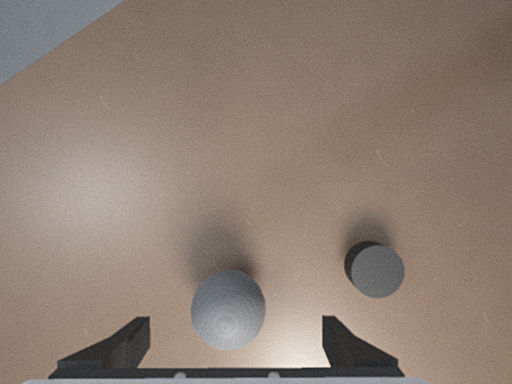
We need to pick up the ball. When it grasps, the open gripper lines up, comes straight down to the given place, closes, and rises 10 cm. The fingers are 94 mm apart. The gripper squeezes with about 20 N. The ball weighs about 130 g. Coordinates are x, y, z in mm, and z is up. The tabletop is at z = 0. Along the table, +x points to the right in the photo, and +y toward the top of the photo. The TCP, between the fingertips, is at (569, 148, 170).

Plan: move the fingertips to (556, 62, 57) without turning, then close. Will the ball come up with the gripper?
No

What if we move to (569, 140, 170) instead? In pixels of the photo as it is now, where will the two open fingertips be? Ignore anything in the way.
(150, 345) and (321, 344)

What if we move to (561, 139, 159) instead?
(142, 337) and (303, 336)

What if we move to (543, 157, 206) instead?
(58, 352) and (278, 351)

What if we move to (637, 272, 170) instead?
(273, 103) and (448, 103)

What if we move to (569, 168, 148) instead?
(162, 281) and (314, 281)

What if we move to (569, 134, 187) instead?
(138, 375) and (329, 374)

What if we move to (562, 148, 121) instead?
(162, 297) and (295, 297)

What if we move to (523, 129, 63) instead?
(139, 294) and (244, 293)
